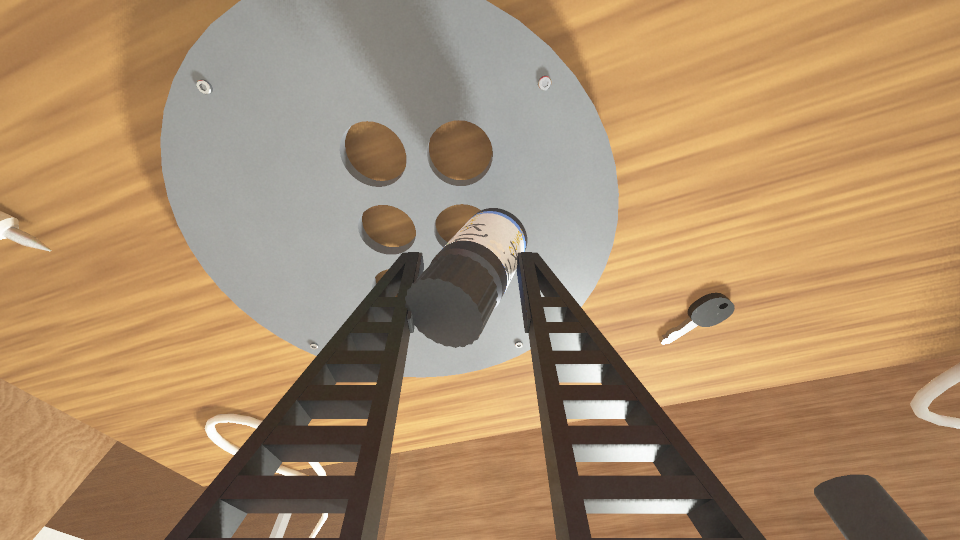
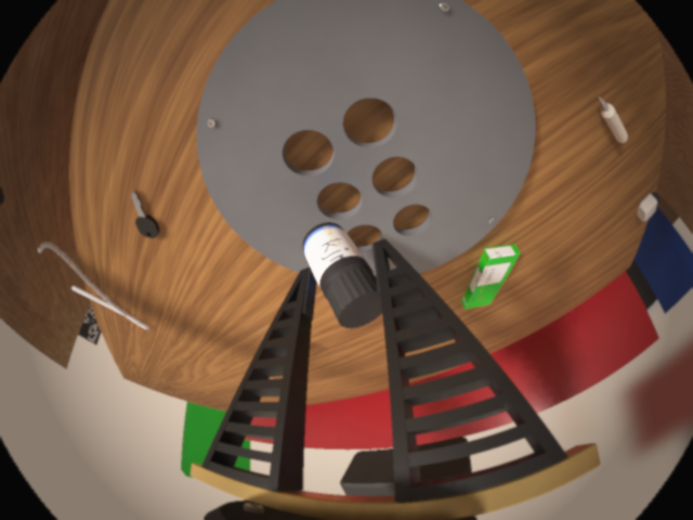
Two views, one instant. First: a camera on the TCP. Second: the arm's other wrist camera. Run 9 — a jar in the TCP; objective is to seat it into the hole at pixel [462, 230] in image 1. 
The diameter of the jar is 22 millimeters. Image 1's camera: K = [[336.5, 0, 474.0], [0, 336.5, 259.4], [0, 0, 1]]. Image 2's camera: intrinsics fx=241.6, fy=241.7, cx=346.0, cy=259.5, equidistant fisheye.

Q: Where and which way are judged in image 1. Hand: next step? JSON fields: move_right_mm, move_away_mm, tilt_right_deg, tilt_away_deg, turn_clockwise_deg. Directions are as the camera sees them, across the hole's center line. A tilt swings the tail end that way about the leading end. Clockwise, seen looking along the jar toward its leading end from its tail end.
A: {"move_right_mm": -13.3, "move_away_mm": 6.2, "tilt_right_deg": 20, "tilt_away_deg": 5, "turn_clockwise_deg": 0}
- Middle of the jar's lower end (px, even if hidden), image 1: (498, 235)
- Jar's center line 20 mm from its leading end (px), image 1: (478, 262)
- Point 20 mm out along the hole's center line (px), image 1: (460, 258)
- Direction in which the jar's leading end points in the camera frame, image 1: [0.35, -0.48, 0.81]
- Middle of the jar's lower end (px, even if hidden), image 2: (323, 239)
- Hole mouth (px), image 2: (339, 201)
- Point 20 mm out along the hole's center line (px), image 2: (341, 227)
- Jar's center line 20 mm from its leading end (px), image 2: (338, 265)
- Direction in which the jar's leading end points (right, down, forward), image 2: [-0.39, -0.62, 0.68]
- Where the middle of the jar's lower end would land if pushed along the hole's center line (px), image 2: (323, 220)
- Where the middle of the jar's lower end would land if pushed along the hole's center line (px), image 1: (495, 215)
